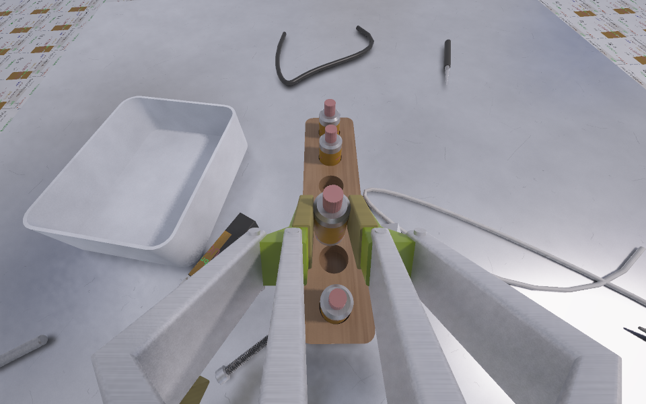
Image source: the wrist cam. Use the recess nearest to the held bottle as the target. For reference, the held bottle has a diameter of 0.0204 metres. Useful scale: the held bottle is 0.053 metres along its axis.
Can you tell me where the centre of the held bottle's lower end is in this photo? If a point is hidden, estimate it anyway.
(329, 232)

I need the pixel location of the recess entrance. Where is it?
(333, 258)

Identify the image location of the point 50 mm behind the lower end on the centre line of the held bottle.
(332, 196)

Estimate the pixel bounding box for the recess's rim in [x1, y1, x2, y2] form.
[319, 244, 348, 273]

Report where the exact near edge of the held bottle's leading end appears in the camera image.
(328, 243)

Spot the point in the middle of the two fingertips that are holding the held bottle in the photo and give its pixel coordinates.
(330, 212)

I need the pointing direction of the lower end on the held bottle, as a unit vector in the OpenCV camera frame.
[0.01, 0.48, 0.88]

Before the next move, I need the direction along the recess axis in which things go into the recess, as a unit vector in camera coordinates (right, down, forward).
[0.02, 0.51, 0.86]

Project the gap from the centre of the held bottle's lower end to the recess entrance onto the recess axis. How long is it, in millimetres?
Hard to tell at this size: about 11 to 31 mm. A closer look would settle it.

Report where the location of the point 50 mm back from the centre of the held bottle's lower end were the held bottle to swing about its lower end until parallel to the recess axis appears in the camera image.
(331, 193)

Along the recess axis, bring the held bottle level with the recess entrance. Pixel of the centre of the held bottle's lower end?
(328, 246)

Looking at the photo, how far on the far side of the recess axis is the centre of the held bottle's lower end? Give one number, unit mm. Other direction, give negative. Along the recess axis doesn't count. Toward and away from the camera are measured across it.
9.4

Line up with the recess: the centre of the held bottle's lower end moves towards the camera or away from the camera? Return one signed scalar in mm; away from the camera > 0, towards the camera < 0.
-9.4

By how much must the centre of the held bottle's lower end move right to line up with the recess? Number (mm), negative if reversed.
4.5

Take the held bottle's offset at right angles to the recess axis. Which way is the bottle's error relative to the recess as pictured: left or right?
Left

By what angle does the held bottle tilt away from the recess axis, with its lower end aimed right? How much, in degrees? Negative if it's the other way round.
-1

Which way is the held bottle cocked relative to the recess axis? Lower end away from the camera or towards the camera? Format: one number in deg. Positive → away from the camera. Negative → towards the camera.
2

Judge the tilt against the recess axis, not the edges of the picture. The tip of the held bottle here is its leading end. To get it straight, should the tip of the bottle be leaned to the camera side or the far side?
Lean it 2° to the camera side.
